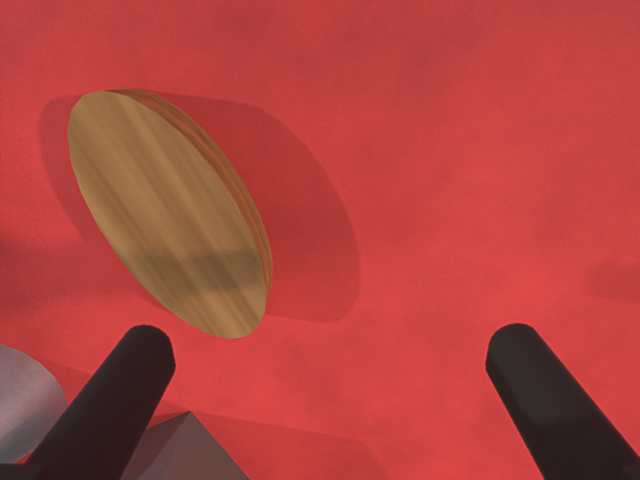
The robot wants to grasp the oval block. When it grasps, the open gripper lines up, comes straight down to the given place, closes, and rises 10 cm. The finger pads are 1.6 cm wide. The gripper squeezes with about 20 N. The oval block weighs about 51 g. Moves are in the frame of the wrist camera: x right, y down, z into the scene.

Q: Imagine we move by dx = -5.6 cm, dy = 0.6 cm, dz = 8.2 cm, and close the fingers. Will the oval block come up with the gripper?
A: No.
